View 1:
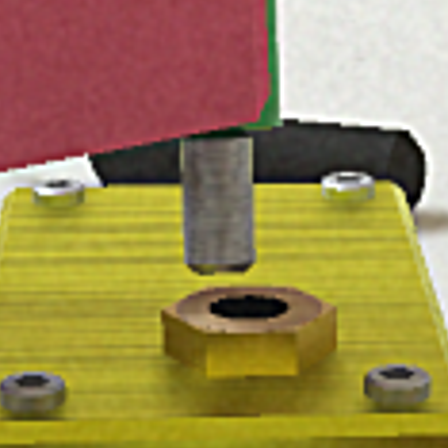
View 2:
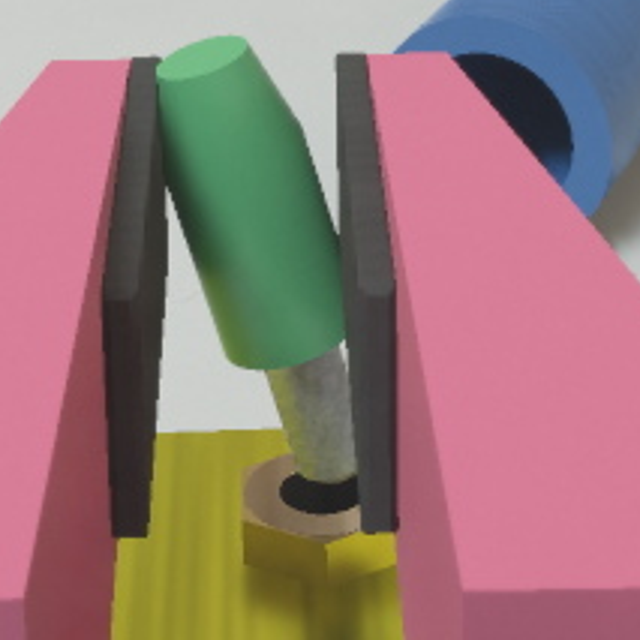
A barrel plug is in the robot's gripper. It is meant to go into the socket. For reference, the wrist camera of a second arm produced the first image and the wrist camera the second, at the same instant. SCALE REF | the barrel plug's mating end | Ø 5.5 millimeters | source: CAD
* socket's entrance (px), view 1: [248, 308]
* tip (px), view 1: [220, 273]
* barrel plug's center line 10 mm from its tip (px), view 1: [216, 141]
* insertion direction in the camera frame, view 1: [0.01, 0.98, 0.22]
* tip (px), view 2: [337, 466]
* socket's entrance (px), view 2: [323, 491]
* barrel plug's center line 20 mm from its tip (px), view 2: [253, 213]
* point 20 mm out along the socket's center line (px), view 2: [313, 230]
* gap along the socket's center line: 3.2 mm
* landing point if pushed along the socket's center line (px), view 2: [339, 507]
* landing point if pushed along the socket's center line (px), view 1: [220, 313]
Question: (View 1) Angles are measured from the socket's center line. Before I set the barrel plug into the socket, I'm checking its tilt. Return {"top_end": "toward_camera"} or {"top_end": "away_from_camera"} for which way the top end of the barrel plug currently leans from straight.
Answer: {"top_end": "away_from_camera"}
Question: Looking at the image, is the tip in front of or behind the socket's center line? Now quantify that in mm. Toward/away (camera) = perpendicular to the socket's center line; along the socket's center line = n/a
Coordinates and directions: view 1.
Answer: 1.1 mm in front
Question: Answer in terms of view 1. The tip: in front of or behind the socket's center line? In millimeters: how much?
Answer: 1.1 mm in front
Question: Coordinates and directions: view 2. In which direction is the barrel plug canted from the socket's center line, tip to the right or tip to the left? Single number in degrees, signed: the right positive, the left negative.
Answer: 14.8
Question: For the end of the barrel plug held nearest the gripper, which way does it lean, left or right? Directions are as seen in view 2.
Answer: left
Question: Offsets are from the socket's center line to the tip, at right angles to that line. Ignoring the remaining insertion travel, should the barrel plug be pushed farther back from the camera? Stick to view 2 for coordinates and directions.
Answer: Yes.
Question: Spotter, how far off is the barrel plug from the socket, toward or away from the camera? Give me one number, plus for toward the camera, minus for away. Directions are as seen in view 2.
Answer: +2.2 mm
